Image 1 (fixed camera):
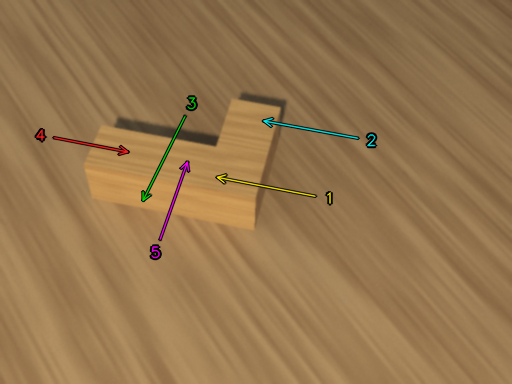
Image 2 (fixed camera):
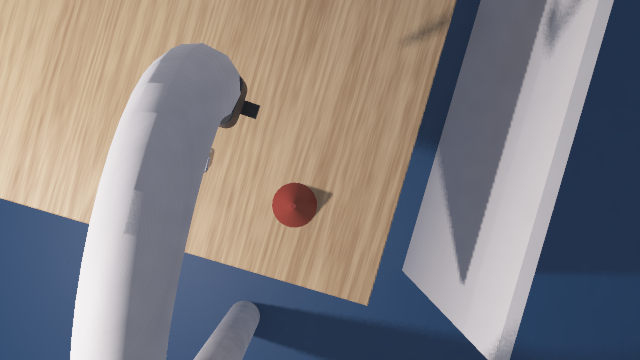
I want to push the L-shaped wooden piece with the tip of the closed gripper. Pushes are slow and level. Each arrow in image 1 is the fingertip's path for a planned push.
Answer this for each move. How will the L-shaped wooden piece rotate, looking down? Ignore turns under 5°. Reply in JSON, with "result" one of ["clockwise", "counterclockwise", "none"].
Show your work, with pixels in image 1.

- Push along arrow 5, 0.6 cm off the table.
Center of mass: [198, 168]
Path: [160, 239] to [187, 162]
Looking along the push, its line passes 0.8 cm left of the center of mass.
Pushing on the left turns it clockwise.
Answer: {"result": "clockwise"}
